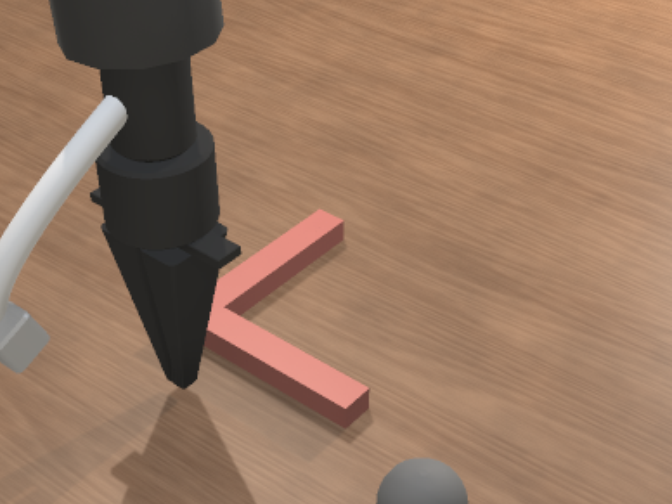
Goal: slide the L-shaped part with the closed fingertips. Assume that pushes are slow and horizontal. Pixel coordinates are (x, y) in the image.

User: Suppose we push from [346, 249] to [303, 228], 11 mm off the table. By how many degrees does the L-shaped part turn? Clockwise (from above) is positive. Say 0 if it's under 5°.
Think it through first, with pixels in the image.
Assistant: In the image, it goes mostly left.
The center of mass is at [271, 312].
The push's line passes above the center of mass.
Pushing left, above the center of mass, turns it counterclockwise.
Answer: -14
